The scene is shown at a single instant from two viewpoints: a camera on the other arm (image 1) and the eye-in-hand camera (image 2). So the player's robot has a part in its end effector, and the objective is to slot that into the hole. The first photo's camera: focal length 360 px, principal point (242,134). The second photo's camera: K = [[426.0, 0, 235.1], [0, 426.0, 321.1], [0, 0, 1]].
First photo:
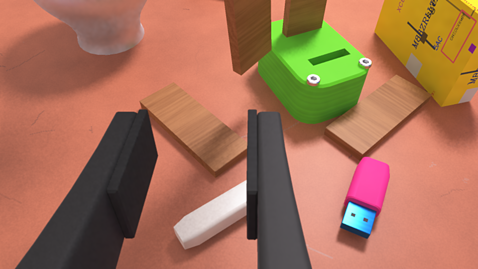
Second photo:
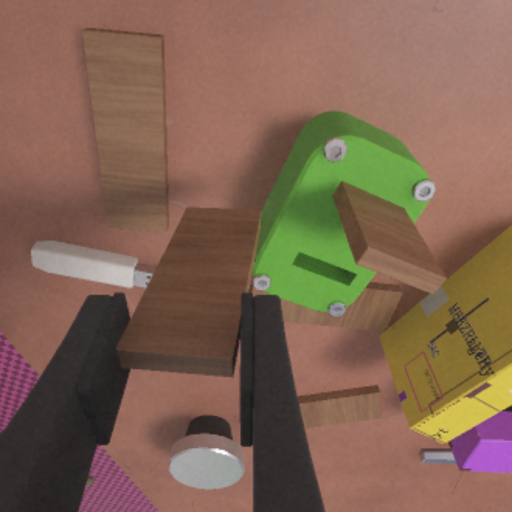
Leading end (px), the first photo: (252,60)
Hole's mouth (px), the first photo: (329,56)
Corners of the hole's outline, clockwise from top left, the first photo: (307,59), (344,48), (350,54), (313,65)
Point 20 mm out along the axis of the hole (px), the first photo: (336,23)
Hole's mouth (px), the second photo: (324,269)
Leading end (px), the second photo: (224,216)
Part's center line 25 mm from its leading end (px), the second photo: (210,257)
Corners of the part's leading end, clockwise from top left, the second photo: (187,206), (261,209), (260,225), (188,222)
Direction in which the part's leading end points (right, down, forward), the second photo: [0.13, -0.64, 0.76]
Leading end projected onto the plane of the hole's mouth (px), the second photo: (224,208)
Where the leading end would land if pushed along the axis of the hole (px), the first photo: (252,69)

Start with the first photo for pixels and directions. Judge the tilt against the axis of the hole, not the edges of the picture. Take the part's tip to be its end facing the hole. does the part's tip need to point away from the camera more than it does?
no

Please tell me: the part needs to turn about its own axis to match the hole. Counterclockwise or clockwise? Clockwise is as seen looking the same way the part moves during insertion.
Clockwise

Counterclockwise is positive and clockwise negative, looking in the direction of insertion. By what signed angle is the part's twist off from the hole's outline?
+23°

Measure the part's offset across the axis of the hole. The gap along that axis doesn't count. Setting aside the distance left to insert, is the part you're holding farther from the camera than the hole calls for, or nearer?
Nearer

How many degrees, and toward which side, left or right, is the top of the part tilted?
4 degrees, left

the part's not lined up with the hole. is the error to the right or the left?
to the left

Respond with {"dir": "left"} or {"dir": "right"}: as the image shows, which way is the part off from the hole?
{"dir": "left"}

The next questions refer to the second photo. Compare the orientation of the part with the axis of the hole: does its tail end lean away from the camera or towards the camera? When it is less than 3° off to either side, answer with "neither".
neither

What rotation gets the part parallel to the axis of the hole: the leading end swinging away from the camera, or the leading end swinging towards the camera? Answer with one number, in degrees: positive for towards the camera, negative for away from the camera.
2

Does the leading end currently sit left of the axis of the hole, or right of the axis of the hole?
Left

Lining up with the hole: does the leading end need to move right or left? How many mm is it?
31.8 mm right

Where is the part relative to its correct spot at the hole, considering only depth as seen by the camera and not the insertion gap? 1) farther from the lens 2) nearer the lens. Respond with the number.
2
